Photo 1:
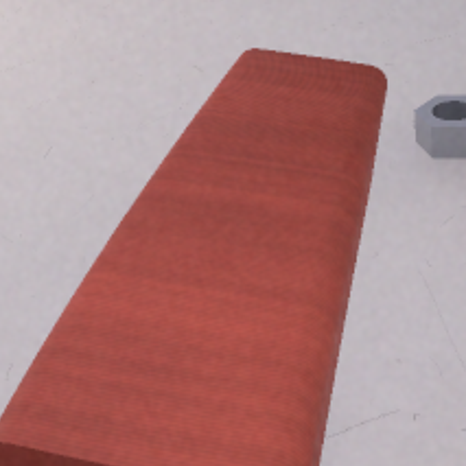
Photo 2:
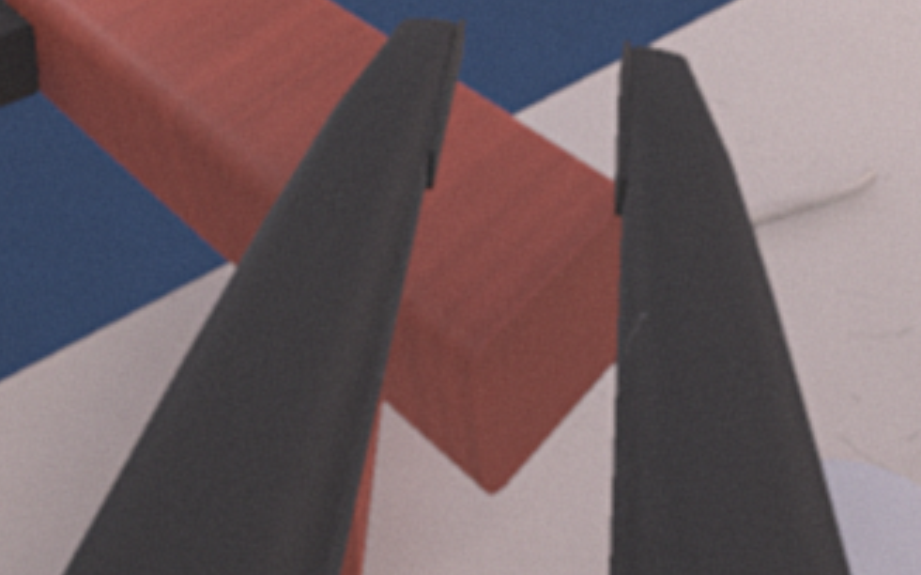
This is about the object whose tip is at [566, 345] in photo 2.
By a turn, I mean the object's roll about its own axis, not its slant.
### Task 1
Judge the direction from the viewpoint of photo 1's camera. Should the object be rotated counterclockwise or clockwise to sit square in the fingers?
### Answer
Counterclockwise
